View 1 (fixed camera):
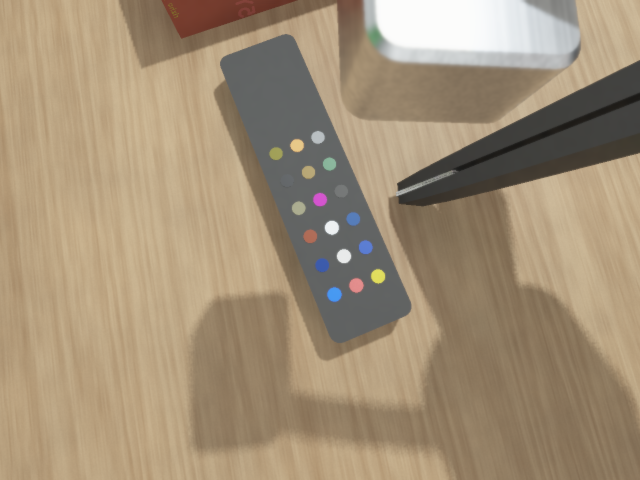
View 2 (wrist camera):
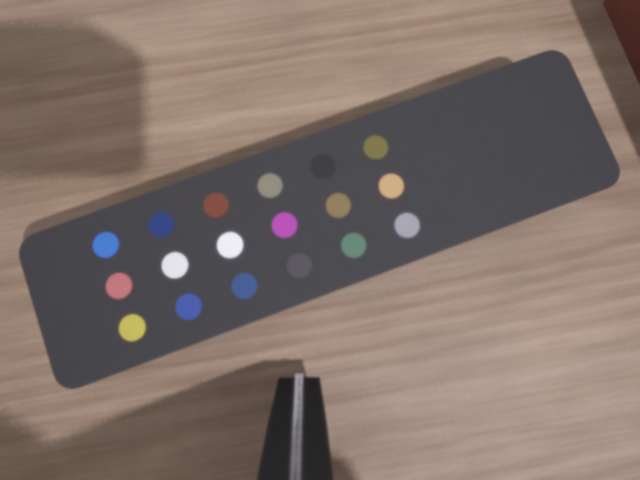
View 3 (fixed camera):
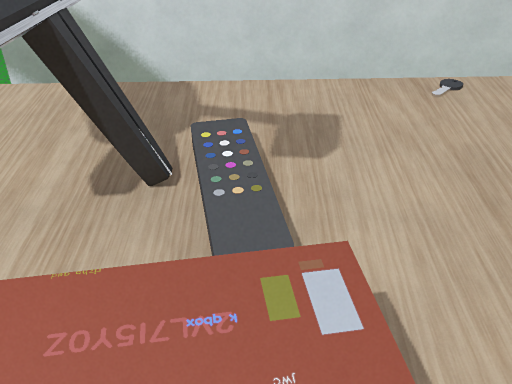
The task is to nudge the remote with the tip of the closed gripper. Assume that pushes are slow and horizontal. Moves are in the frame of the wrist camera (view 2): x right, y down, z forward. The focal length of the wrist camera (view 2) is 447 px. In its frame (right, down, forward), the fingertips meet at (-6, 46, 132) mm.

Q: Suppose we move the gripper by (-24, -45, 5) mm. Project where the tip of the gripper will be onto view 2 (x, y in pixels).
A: (223, 244)

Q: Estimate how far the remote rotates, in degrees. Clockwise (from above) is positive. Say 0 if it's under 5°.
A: 21
